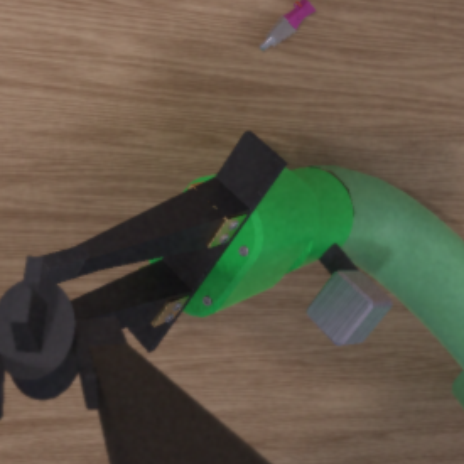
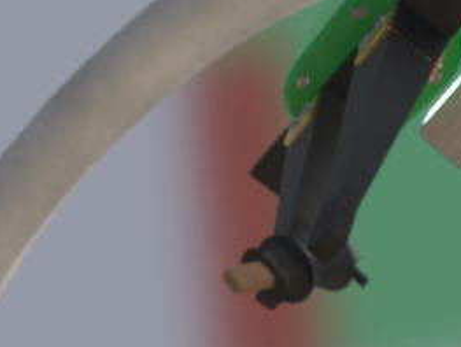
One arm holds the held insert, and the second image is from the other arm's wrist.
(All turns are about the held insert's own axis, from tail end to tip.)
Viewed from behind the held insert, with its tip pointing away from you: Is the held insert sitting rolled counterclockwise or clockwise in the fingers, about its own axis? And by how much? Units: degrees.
Clockwise, 12°

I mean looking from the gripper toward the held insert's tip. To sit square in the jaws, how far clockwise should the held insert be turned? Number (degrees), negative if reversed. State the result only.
-12
